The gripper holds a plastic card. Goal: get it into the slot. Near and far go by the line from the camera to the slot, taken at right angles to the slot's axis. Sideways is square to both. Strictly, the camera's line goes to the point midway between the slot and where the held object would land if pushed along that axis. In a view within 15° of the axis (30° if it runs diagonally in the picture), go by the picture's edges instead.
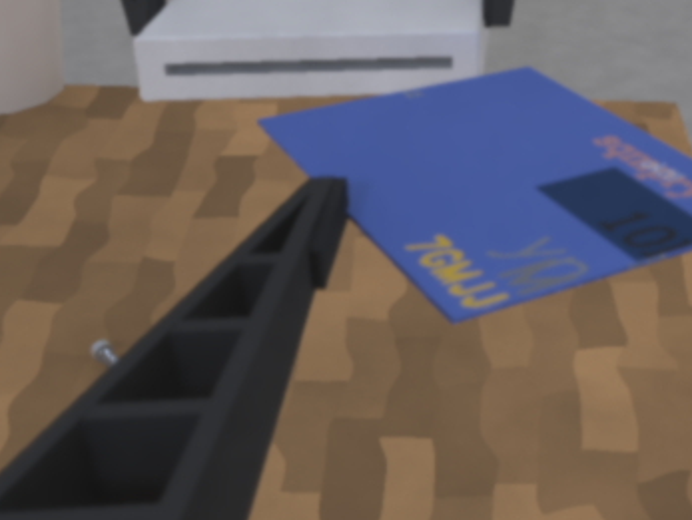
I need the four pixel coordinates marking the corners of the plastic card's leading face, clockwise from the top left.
[264, 117], [521, 67], [522, 71], [264, 122]
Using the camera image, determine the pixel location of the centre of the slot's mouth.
[310, 66]
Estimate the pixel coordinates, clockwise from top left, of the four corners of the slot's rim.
[164, 63], [452, 56], [452, 68], [165, 76]
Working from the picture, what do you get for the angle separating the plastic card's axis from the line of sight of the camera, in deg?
27.4 deg
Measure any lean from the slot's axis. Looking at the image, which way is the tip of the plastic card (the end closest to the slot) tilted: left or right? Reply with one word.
left
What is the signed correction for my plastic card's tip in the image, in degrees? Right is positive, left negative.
24.2°
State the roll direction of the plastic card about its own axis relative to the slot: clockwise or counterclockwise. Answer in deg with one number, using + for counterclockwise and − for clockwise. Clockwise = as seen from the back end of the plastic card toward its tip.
0.0
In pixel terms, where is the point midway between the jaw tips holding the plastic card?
[562, 187]
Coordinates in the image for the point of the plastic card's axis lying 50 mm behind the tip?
[518, 179]
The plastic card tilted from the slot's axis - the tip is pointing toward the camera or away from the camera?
Away
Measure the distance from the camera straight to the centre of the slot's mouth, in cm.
26.6 cm
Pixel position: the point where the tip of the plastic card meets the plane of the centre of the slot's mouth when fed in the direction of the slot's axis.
[408, 68]
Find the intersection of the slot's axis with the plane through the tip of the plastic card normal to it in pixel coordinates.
[297, 91]
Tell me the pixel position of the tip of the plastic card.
[400, 93]
